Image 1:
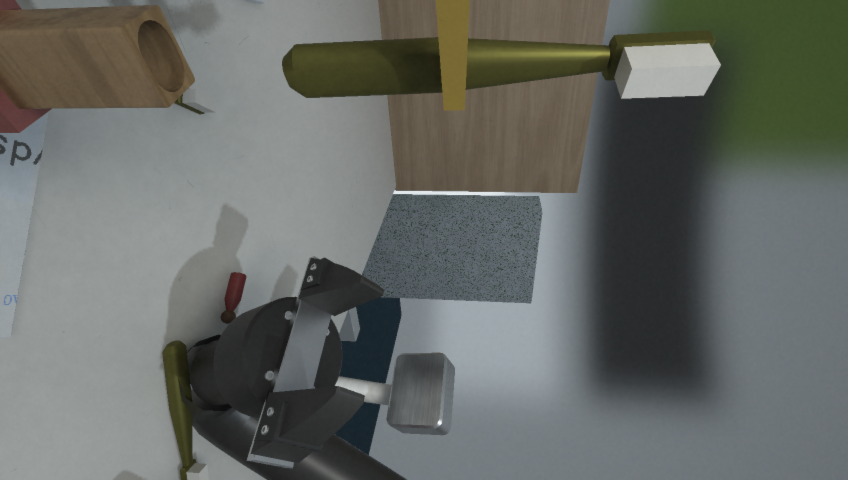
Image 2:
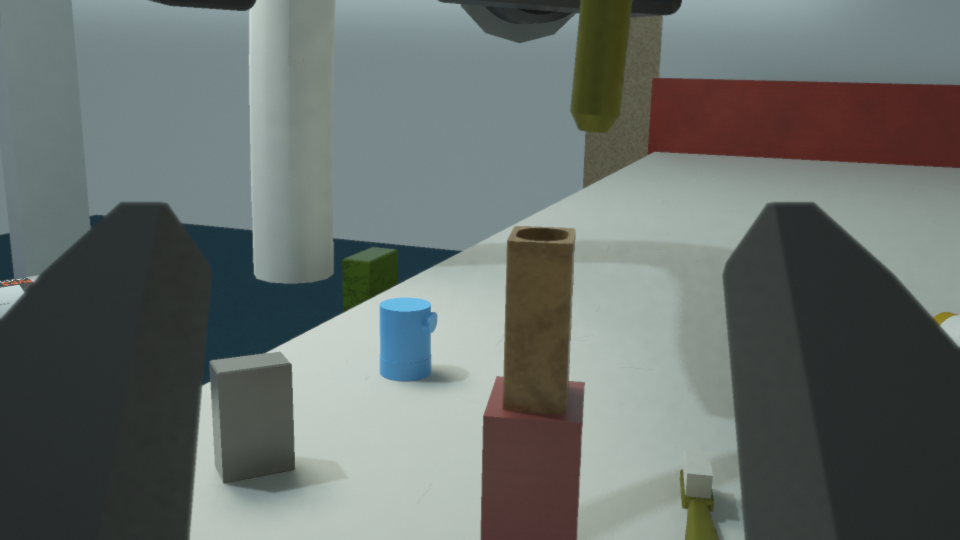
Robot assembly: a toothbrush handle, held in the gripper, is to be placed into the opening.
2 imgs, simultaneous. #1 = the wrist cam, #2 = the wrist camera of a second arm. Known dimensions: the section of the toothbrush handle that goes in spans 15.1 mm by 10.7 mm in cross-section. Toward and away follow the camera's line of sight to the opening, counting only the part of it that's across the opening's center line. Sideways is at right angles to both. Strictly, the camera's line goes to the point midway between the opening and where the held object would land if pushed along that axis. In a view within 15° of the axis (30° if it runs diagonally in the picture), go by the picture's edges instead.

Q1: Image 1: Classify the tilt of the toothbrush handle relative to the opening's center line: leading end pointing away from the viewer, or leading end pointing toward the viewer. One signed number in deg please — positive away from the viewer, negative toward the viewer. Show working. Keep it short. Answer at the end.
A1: If it were straight, the toothbrush handle would be seen about 66° from end-on
It's seen about 69° from end-on
Its tail end leans 69 - 66 = 3° away from the viewer, so its leading end points toward the viewer
Answer: -3

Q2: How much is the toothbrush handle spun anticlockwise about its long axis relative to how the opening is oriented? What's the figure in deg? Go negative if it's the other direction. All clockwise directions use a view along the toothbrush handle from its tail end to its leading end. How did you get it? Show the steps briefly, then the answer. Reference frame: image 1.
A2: Across its leading end, its midline runs from [282, 58] to [294, 85]
Matched to the opening, that would run from [283, 56] to [293, 87]
So it's rolled about 10° anticlockwise
Answer: 10

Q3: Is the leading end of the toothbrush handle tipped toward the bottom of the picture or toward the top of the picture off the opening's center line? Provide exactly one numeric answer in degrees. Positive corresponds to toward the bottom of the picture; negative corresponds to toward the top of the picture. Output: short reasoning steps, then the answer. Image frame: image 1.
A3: Leading end at [288, 72]
50 mm back along its center line: [464, 64]
If it were straight, that would be at [463, 69]
The difference has a component of 4.7 px toward the top of the picture
At about 3.92 px/mm, that's 4.7 / 3.92 = 1.2 mm
Its tail end leans asin(1.2 / 50) = 1° that way, so its leading end points toward the bottom of the picture
Answer: 1

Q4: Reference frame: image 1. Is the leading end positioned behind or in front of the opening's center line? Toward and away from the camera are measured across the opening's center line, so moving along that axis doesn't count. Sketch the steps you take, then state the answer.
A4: Image 1: leading end at [288, 72], opening at [162, 57]
Image 2: leading end at [592, 130], opening at [542, 234]
Let g be the gap along the axis, d the offset away from image 1's camera, and s the offset downward in image 1
s ≈ 4.4 mm
In image 1 it looks 30.0 mm out along the axis: 0.8 g + 0.6 d - 0.01 s = 30.0
In image 2 it looks 10.7 mm across the axis (right is positive): 0.89 d - 0.46 s = 10.7
Solving: g = 26.8 mm, d = 14.3 mm
Answer: behind

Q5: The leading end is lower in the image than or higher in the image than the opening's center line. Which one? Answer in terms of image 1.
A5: lower

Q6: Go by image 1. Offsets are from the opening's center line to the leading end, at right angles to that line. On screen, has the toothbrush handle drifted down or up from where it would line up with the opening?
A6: Down

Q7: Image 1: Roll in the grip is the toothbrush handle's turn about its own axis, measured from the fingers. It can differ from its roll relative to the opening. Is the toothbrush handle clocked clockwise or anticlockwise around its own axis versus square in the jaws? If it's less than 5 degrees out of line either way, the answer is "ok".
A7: ok

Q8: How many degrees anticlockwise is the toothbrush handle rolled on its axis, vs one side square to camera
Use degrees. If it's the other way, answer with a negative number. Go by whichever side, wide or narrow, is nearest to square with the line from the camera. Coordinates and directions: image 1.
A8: 35
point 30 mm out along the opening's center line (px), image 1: [274, 55]
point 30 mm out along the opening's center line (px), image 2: [546, 112]
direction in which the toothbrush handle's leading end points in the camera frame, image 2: [-0.07, 0.97, 0.24]
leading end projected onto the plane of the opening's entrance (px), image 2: [587, 244]
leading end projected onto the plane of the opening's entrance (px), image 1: [201, 74]
